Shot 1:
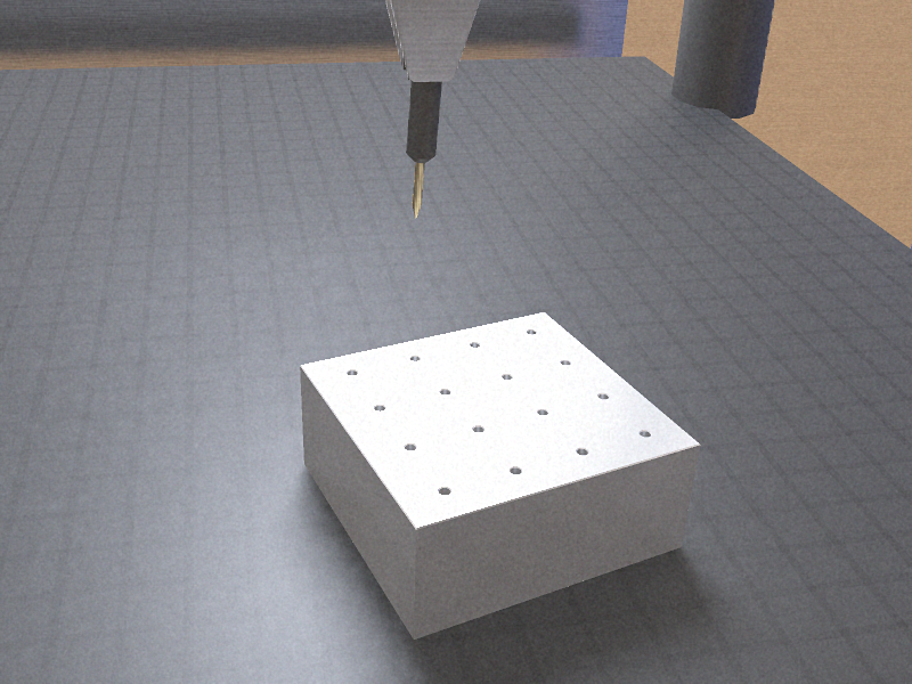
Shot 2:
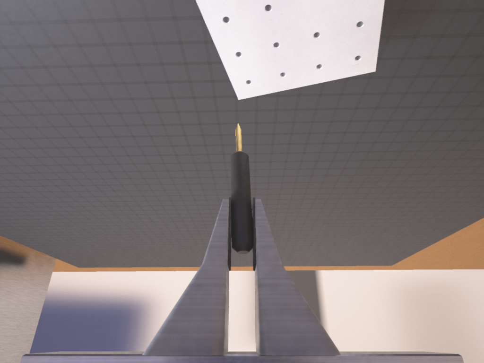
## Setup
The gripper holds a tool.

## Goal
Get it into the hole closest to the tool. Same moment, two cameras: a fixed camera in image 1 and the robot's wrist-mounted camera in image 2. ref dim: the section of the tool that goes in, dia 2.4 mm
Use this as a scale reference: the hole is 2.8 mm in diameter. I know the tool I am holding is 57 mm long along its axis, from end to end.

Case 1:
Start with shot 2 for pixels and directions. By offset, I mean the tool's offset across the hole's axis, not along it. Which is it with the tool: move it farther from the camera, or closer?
Move it closer to the camera, 0.6 mm.
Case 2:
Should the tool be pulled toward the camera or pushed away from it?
pulled
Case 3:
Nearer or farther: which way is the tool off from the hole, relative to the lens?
Farther
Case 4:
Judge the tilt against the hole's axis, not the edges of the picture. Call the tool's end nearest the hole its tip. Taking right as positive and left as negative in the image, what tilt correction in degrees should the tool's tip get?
2°
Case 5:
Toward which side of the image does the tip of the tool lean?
Left
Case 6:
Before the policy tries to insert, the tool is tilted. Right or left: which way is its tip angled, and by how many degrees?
Left, 2 degrees
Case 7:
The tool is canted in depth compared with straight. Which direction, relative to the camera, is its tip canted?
Away from the camera
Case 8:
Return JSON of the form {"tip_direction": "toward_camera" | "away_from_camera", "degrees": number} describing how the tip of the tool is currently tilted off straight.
{"tip_direction": "away_from_camera", "degrees": 3}
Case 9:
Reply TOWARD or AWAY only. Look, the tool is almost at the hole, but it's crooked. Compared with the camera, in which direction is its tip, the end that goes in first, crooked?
AWAY
